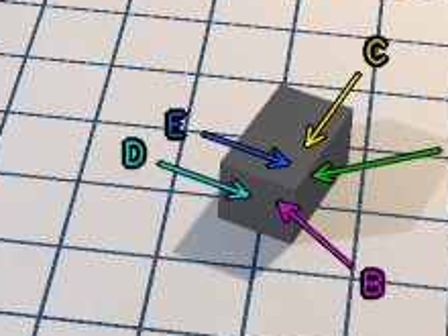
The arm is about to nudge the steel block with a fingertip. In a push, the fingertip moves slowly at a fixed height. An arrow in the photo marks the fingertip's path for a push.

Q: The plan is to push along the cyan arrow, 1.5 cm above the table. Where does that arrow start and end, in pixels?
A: From (159, 163) to (246, 194)

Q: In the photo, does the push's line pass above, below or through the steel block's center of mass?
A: Below it

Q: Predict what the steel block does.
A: It slides, and turns counterclockwise by about 20° (seen from above).
